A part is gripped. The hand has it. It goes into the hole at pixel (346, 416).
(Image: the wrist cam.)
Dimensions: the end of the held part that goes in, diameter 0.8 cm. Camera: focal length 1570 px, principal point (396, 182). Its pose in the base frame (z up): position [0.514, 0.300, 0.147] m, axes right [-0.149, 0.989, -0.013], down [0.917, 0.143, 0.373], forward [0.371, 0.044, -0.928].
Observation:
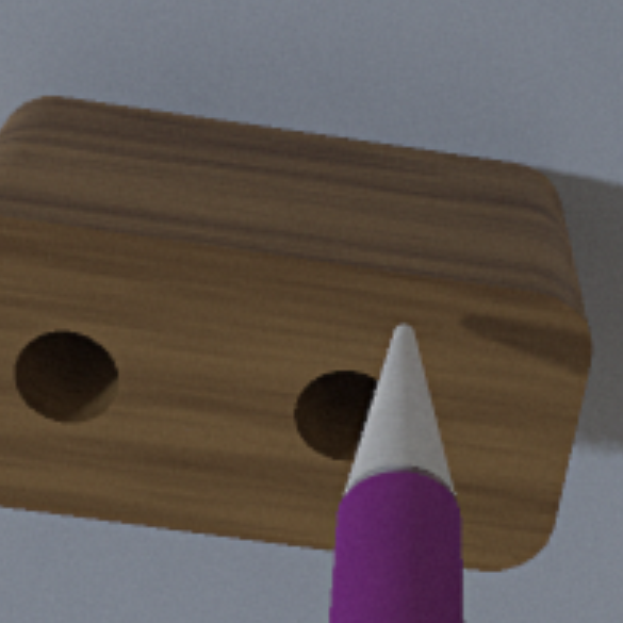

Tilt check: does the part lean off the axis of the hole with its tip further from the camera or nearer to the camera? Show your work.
If it were straight, the part would be seen about 27° from end-on
It's seen about 33° from end-on
Its rear end leans 33 - 27 = 6° further from the camera, so its tip points nearer to the camera
Answer: Nearer
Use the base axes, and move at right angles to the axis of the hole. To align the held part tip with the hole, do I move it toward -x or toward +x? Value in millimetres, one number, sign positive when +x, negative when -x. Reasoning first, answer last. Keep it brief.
Move to the right ≈ -4.4 mm, along [-0.10, 1.00, 0.00]
Move further from the camera ≈ 10.5 mm, along [1.00, 0.10, 0.00]
x: -4.4 × -0.1 + 10.5 × 1.0 = 10.9 mm
Answer: 10.9
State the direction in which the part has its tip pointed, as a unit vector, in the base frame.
[-0.10, -0.01, -0.99]
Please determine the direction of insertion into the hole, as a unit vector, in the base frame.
[0.00, 0.00, -1.00]
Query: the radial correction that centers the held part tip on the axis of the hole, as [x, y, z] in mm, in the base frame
[10.9, -3.4, 0.0]
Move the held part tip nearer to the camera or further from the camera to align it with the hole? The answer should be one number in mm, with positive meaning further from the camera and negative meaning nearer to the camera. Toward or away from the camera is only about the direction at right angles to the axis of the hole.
10.5
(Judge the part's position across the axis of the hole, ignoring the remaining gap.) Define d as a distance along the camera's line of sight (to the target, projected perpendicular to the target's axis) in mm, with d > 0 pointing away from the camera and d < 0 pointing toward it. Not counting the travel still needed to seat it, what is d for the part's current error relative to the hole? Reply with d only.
-10.5
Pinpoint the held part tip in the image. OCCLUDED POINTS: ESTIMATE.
(404, 332)
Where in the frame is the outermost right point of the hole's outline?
(398, 418)
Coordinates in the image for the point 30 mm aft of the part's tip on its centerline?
(397, 592)
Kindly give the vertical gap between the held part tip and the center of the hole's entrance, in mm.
4.3 mm
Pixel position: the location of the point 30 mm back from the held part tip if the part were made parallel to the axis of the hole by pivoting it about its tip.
(400, 553)
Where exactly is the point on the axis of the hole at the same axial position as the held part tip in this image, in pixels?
(344, 442)
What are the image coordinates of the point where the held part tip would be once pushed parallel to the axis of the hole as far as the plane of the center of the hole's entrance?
(404, 309)
